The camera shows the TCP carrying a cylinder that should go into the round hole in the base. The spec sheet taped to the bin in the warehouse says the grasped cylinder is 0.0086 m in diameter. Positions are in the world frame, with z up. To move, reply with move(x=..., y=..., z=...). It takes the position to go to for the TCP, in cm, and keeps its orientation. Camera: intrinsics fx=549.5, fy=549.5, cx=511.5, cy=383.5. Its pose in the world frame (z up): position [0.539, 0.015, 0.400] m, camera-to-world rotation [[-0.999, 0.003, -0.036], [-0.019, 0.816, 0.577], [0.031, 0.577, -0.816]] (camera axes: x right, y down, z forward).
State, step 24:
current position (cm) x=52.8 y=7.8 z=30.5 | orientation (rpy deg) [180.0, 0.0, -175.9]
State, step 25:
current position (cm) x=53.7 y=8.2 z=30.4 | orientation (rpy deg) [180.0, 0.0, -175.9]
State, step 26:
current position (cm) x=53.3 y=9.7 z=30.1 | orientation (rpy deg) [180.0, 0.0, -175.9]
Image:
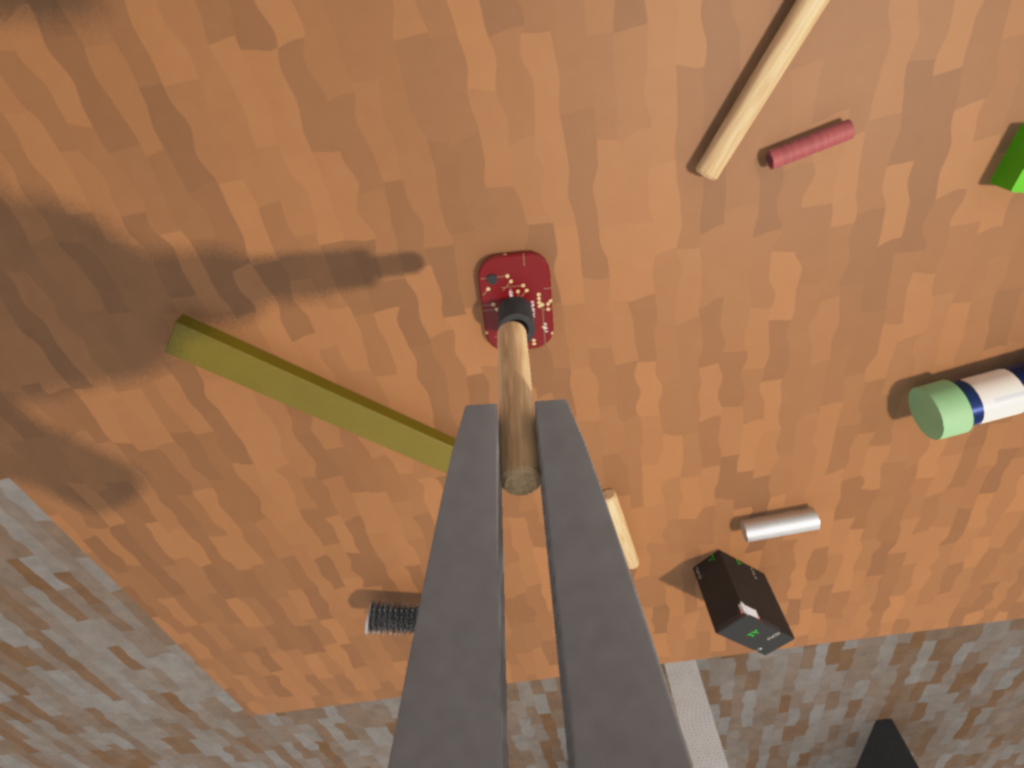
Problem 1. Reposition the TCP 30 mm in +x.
move(x=56.3, y=9.7, z=30.1)
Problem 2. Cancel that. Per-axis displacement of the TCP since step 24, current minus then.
x=0.5 y=1.9 z=-0.4
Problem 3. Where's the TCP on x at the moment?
53.3
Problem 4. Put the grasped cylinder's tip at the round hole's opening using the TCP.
move(x=52.9, y=12.1, z=25.7)
